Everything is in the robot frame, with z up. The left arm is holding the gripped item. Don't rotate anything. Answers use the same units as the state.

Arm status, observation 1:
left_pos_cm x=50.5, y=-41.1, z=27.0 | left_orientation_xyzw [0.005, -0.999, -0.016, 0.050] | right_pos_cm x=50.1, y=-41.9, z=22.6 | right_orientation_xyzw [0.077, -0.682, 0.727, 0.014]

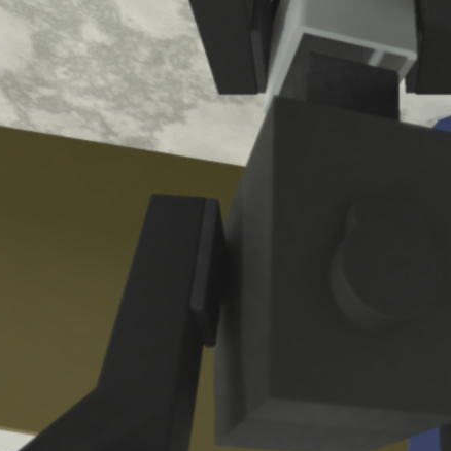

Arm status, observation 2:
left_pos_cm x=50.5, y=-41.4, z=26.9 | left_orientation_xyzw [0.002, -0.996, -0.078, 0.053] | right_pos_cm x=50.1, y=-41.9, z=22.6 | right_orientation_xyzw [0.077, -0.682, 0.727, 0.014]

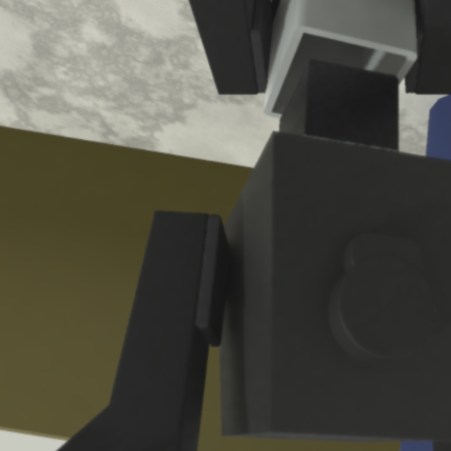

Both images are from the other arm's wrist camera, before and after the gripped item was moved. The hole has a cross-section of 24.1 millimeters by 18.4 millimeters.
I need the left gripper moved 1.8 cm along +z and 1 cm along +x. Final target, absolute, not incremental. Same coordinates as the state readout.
x=51.5, y=-41.4, z=28.7
